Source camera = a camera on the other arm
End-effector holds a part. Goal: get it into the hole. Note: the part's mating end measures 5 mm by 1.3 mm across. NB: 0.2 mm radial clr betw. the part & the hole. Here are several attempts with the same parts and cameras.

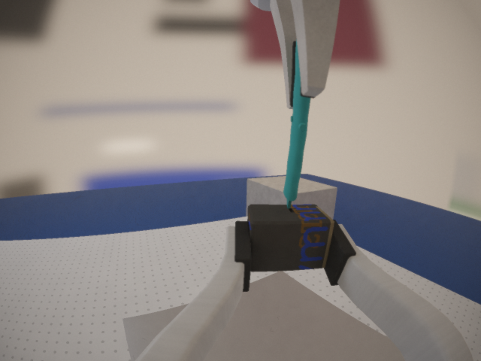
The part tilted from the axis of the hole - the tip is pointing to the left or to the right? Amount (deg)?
4° left
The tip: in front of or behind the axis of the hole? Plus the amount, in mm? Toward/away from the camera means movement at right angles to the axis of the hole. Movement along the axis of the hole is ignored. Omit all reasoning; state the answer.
0.3 mm behind
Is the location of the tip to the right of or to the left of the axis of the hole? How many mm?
1.6 mm left
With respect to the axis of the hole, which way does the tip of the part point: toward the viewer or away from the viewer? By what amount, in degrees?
20° away
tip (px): (287,206)

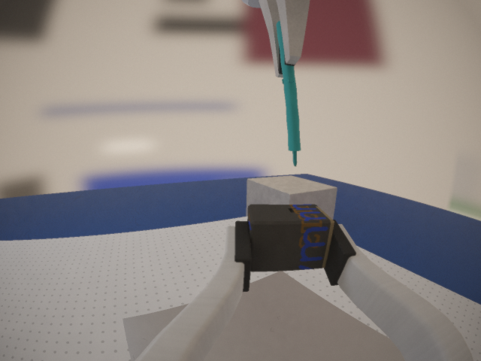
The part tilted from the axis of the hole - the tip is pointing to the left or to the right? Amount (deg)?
5° right
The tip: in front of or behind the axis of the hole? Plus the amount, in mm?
7.6 mm behind
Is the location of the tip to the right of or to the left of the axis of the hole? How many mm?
0.2 mm right
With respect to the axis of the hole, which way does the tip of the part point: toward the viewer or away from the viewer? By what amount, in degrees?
2° away
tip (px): (295,166)

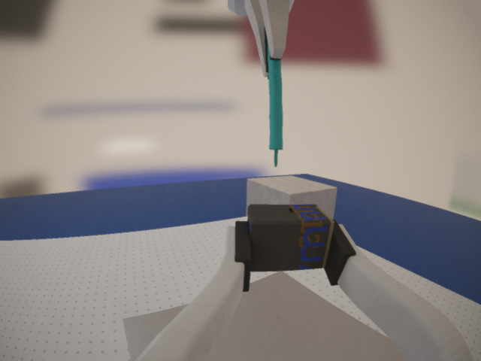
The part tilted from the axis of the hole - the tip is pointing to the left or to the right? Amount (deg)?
2° right
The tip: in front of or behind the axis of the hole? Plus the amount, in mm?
2.4 mm in front
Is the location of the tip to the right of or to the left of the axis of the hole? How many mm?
7.9 mm left
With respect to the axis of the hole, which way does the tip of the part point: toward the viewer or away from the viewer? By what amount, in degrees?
6° toward
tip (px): (275,166)

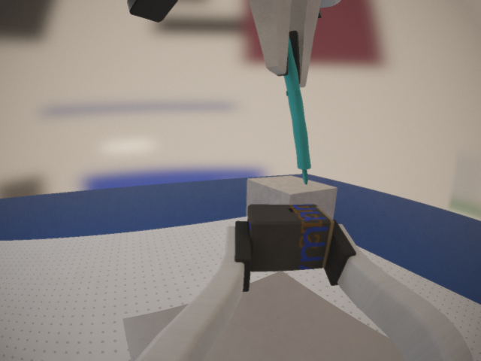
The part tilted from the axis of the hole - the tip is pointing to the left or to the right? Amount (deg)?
9° right
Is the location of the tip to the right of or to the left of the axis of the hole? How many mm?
5.3 mm right
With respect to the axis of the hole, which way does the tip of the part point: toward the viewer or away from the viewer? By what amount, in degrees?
3° away
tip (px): (305,183)

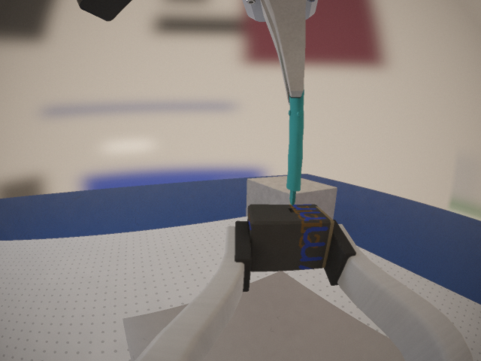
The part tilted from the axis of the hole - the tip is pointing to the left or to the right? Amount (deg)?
0°
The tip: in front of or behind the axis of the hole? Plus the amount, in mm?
0.1 mm in front
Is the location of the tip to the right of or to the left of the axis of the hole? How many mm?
0.1 mm right
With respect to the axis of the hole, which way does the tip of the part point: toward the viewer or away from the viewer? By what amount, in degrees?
0°
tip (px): (291,204)

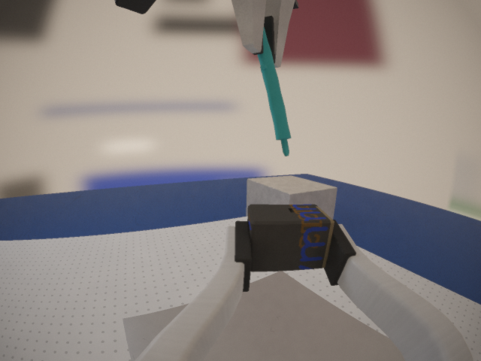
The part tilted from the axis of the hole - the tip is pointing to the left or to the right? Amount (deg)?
12° right
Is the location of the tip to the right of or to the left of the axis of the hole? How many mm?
3.4 mm left
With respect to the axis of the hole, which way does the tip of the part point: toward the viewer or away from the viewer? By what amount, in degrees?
3° toward
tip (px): (286,156)

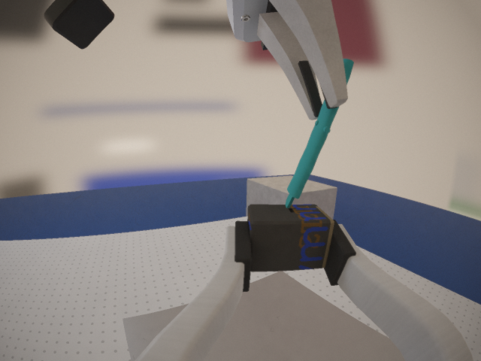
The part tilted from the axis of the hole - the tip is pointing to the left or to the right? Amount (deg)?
20° left
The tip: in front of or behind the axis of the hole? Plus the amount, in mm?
2.4 mm behind
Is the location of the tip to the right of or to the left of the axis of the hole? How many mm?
2.2 mm left
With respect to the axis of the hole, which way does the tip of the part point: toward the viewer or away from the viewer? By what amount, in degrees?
6° away
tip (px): (286,206)

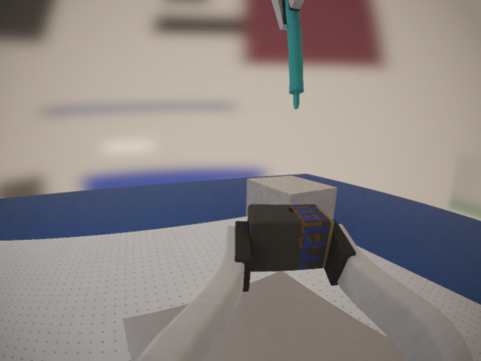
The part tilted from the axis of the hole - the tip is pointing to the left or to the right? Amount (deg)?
0°
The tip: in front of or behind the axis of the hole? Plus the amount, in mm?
0.0 mm
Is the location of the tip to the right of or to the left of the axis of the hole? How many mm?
0.0 mm
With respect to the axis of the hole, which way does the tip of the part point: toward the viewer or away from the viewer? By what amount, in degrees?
0°
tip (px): (296,108)
